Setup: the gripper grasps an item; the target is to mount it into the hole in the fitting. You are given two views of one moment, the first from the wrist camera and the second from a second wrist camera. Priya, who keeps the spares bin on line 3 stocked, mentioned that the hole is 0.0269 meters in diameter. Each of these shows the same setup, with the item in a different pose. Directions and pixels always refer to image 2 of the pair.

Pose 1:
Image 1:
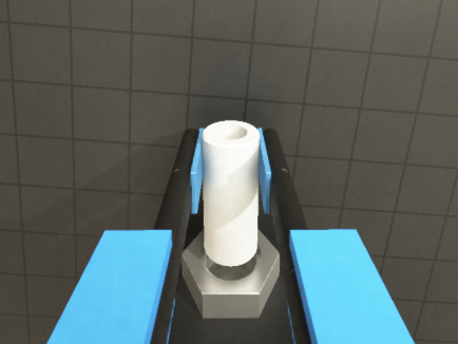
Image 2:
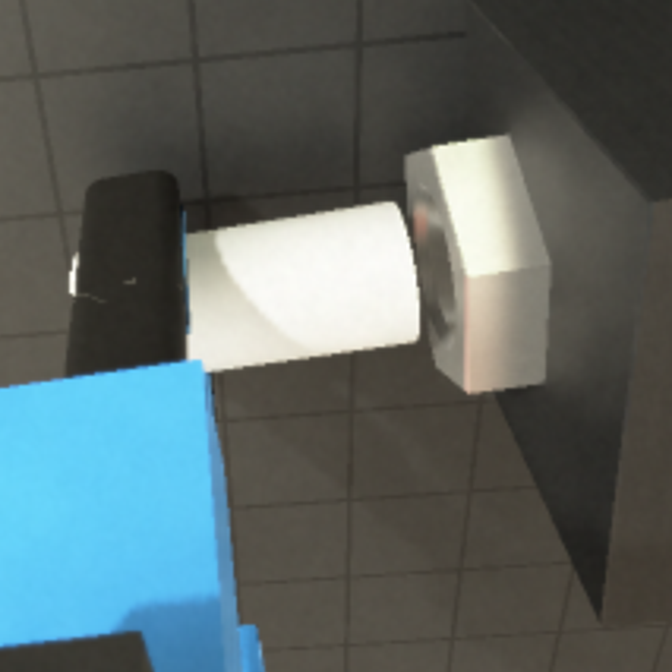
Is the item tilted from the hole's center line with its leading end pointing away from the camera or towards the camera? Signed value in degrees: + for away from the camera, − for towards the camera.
0
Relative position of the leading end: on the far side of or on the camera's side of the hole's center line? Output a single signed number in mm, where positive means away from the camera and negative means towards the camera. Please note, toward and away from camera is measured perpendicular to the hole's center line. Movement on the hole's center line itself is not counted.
0

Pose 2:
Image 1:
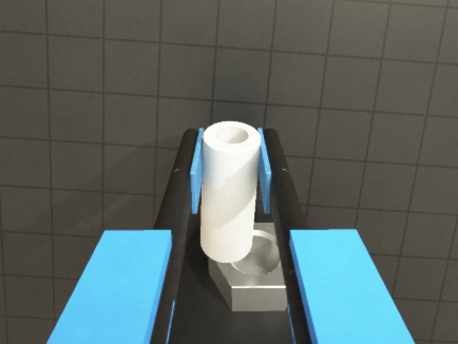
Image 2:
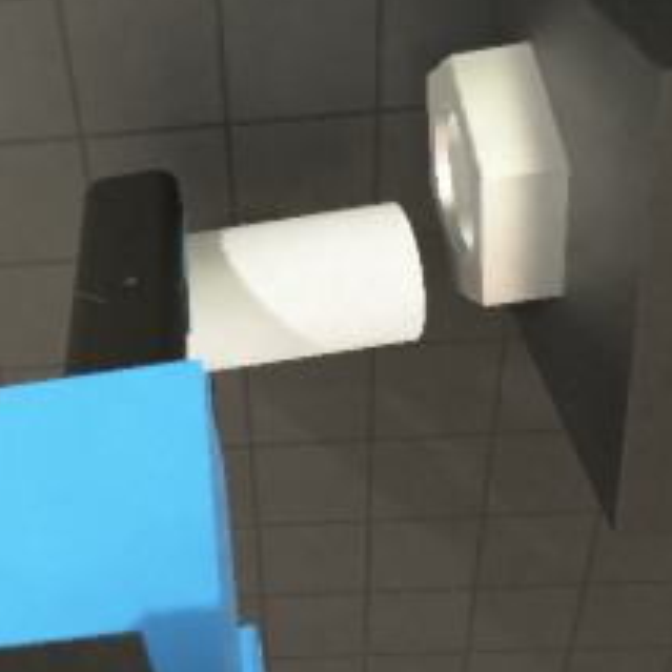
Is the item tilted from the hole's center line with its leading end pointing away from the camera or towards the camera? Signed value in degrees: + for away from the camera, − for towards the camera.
7
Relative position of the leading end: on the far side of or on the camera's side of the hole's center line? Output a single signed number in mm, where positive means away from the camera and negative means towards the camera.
5

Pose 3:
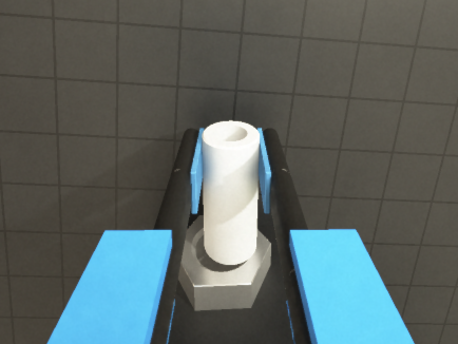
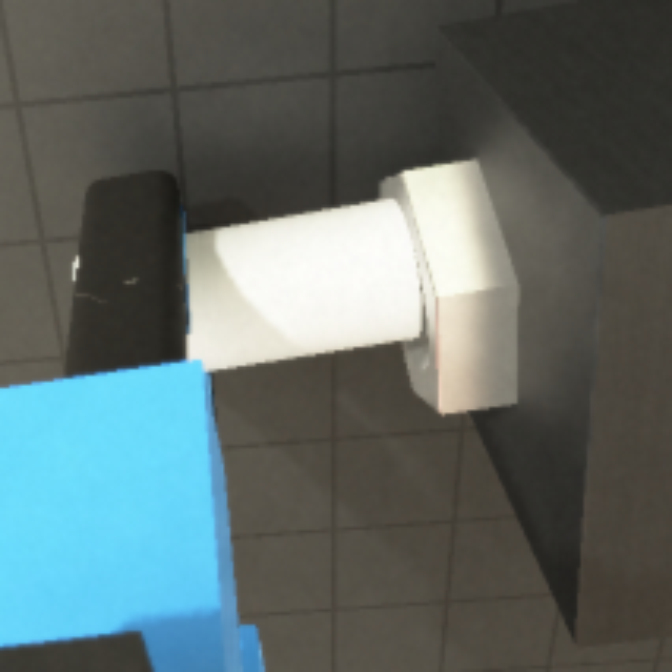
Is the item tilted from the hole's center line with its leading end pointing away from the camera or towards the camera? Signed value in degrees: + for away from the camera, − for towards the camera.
1
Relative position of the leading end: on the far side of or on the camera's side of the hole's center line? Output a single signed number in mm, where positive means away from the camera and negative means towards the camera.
-1
